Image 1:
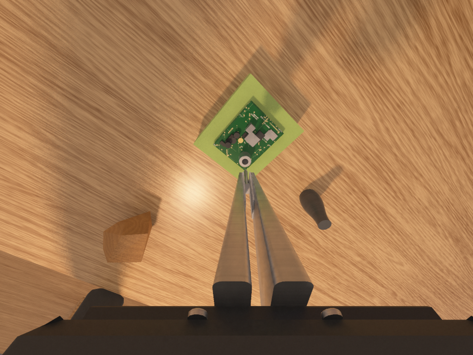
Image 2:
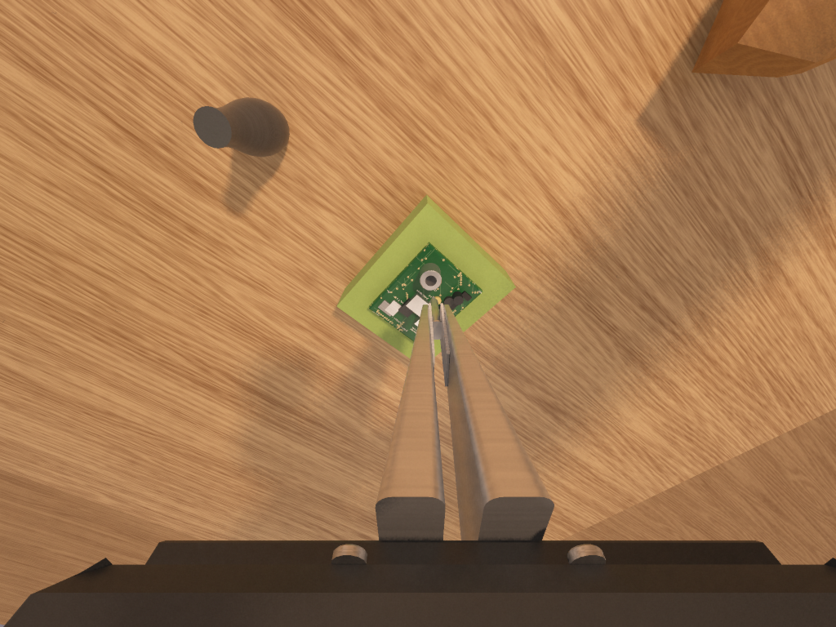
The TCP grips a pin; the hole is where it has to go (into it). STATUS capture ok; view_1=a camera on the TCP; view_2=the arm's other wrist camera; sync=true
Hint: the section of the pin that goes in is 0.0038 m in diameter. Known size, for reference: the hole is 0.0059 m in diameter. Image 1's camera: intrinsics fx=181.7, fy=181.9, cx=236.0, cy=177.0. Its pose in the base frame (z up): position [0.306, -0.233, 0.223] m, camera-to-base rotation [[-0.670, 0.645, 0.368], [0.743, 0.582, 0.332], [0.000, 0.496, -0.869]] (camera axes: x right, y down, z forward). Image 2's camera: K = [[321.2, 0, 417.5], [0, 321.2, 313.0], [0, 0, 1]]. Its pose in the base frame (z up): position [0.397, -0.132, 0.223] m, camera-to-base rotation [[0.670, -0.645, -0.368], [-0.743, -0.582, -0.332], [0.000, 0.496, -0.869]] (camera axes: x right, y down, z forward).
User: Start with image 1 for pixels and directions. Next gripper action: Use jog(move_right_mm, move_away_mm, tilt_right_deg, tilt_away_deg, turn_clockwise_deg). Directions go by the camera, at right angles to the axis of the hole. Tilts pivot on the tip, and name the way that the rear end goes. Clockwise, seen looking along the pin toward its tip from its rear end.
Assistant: jog(0.5, 0.9, 0, 0, 0)
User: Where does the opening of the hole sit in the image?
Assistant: [245, 161]
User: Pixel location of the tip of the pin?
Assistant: [245, 169]
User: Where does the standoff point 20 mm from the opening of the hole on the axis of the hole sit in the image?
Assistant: [246, 172]
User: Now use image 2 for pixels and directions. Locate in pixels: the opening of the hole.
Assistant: [430, 280]
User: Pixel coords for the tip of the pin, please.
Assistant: [433, 296]
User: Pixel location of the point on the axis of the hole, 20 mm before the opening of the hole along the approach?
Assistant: [432, 299]
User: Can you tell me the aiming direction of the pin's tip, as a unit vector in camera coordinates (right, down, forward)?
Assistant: [0.00, -0.49, 0.87]
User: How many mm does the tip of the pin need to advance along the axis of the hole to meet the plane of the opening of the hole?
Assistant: 16.1 mm
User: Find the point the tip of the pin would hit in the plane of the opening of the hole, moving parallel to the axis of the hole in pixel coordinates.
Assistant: [432, 282]
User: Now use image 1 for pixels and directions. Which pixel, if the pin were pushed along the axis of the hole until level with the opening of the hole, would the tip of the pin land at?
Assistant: [244, 160]
